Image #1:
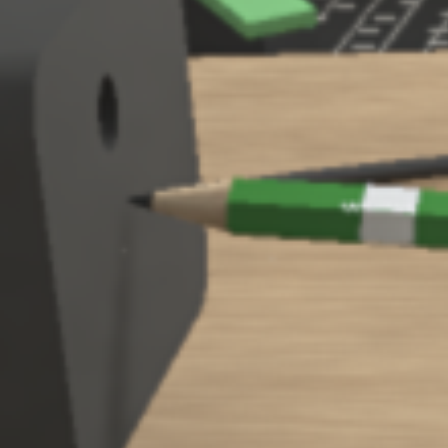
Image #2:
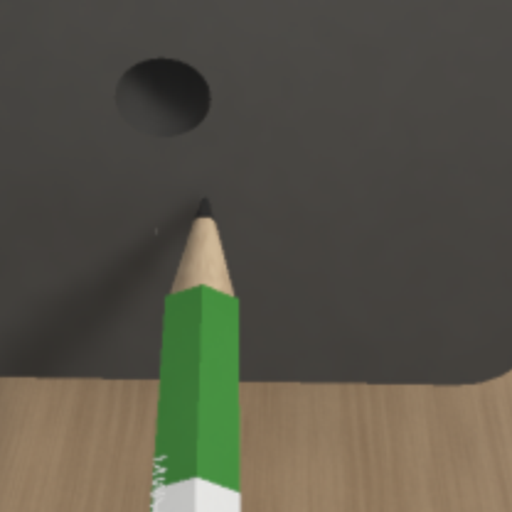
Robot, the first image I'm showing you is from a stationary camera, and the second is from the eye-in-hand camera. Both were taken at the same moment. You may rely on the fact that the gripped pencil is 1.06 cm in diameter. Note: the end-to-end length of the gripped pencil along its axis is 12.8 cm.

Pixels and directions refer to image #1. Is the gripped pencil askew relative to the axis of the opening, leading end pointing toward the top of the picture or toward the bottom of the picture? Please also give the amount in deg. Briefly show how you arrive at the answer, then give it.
Leading end at (129, 200)
50 mm back along its center line: (416, 219)
If it were straight, that would be at (416, 189)
The difference has a component of 29.6 px toward the bottom of the picture
At about 5.99 px/mm, that's 29.6 / 5.99 = 4.9 mm
Its rear end leans asin(4.9 / 50) = 6° that way, so its leading end points toward the top of the picture
Answer: Up, 6°

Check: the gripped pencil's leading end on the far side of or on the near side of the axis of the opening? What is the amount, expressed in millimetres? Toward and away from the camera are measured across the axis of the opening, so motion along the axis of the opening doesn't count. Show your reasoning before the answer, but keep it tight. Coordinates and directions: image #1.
Image #1: leading end at (129, 200), opening at (108, 113)
Image #2: leading end at (205, 200), opening at (163, 98)
Let g be the gap along the axis, d the offset away from image #1's camera, and s the offset downward in image #1
s ≈ 14.7 mm
In image #1 it looks 3.1 mm out along the axis: 0.97 g + 0.26 d = 3.1
In image #2 it looks 7.4 mm across the axis (right is positive): 0.97 d - 0.24 s = 7.4
Solving: g = 0.2 mm, d = 11.3 mm
Answer: Far side, 11.3 mm

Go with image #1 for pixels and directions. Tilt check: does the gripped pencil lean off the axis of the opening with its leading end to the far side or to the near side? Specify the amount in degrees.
Near side, 1°
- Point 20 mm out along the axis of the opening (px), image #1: (223, 108)
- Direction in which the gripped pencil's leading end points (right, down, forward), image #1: [-0.96, -0.11, 0.26]
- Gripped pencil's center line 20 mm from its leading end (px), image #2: (201, 323)
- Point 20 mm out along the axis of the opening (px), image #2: (153, 200)
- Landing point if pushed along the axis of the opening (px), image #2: (205, 199)
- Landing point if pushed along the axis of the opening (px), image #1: (128, 200)

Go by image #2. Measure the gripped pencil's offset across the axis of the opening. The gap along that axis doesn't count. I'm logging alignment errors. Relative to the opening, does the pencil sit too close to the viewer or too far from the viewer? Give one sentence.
It sits too far from the viewer.

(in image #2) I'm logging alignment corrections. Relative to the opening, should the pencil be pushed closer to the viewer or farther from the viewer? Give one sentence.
It should be pushed closer to the viewer.

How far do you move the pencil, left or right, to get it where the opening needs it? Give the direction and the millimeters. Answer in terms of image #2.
6.6 mm left
